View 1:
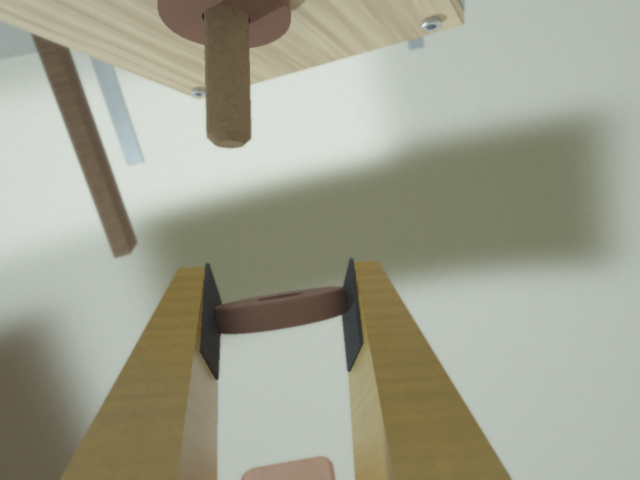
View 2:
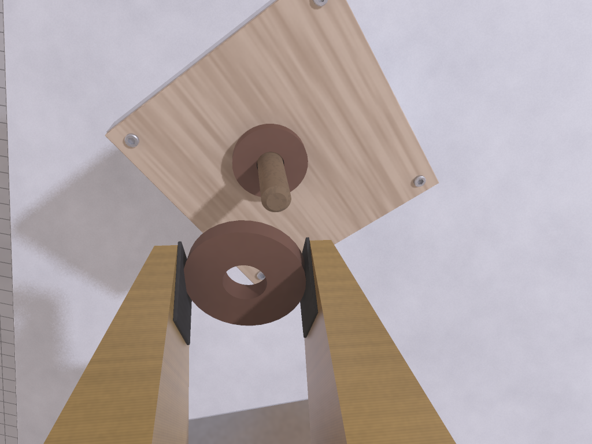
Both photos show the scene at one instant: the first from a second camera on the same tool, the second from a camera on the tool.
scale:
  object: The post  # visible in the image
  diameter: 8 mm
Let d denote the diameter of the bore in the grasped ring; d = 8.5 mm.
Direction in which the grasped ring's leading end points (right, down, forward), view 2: [0.01, -0.54, 0.84]
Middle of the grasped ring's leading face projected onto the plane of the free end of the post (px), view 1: (275, 145)
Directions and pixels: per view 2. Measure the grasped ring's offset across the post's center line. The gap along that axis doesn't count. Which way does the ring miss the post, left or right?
left
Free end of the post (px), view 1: (229, 144)
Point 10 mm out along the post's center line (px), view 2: (280, 222)
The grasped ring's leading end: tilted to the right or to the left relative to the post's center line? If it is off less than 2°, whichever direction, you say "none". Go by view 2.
Right
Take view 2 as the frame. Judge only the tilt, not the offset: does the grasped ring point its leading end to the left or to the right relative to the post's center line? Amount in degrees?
Right, 7°
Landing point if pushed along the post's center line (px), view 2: (244, 201)
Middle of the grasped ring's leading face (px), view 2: (246, 268)
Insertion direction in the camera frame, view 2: [-0.11, -0.54, 0.84]
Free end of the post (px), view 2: (276, 201)
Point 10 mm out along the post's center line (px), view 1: (230, 199)
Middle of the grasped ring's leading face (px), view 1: (280, 296)
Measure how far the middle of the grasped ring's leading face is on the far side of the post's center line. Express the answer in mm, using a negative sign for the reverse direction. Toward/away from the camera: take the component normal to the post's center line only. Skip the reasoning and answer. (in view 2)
-1.2
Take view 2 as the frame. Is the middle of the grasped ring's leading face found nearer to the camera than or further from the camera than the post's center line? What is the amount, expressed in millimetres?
Nearer, 1.2 mm
